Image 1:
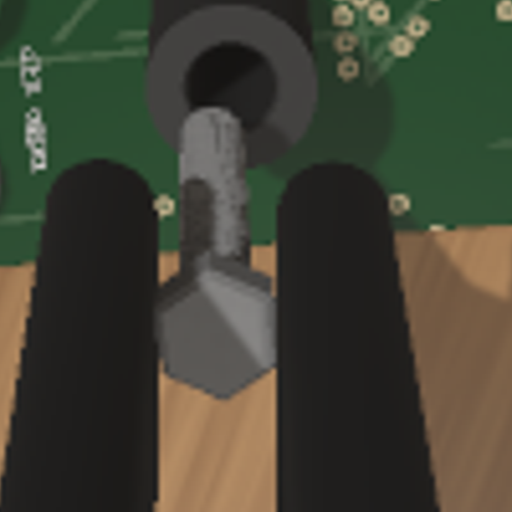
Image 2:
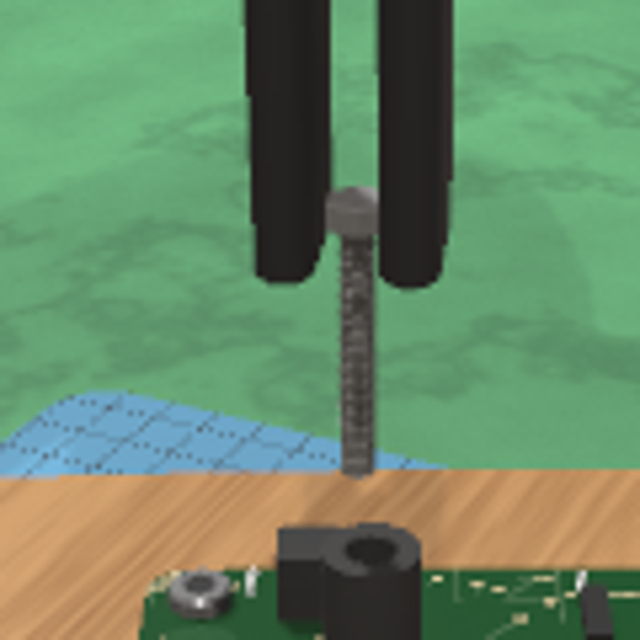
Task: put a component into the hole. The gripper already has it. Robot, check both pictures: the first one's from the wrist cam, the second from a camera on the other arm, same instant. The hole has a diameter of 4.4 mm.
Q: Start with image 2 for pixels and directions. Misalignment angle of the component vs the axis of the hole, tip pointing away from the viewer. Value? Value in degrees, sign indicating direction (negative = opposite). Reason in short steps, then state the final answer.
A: If it were straight, the component would be seen about 60° from end-on
It's seen about 60° from end-on
Its tail end leans 60 - 60 = 0°
Answer: 0

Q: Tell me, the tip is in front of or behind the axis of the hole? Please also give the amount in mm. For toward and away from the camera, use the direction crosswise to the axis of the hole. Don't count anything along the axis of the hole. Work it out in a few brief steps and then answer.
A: Image 2: tip at x=358, y=470, hole at x=371, y=549
Image 1: tip at x=211, y=136, hole at x=231, y=88
Let g be the gap along the axis, d the offset away from image 2's camera, and s the offset to the right in image 2
s ≈ -0.9 mm
In image 2 it looks 6.4 mm out along the axis: 0.84 g + 0.54 d = 6.4
In image 1 it looks 2.2 mm out along the axis: 0.3 g - 0.95 d - 0.1 s = 2.2
Solving: g = 7.5 mm, d = 0.2 mm
Answer: behind, 0.2 mm
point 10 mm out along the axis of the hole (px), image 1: x=232, y=155
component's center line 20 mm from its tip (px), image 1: x=216, y=299
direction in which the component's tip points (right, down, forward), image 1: [0.05, -0.13, 0.99]
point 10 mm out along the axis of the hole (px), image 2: x=369, y=444
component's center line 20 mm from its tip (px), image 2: x=357, y=245
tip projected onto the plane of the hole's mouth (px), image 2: x=360, y=548
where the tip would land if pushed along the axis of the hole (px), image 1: x=212, y=87
